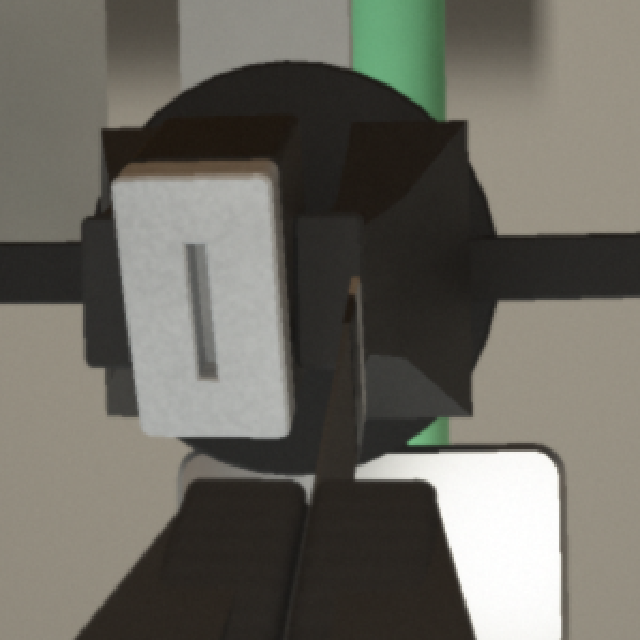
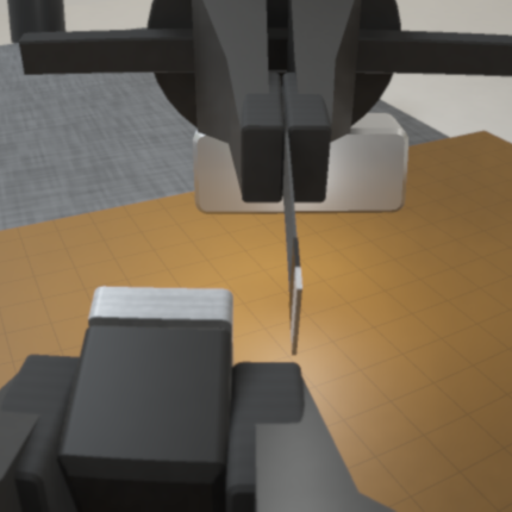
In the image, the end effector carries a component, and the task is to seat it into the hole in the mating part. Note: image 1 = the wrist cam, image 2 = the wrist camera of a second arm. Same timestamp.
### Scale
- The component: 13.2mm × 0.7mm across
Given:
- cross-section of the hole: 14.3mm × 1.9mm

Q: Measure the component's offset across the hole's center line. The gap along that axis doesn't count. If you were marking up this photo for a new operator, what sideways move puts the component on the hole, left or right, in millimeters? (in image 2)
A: Left, 16.0 mm
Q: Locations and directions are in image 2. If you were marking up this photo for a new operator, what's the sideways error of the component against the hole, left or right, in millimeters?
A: Right, 16.0 mm
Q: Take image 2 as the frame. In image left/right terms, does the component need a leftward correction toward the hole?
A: Yes
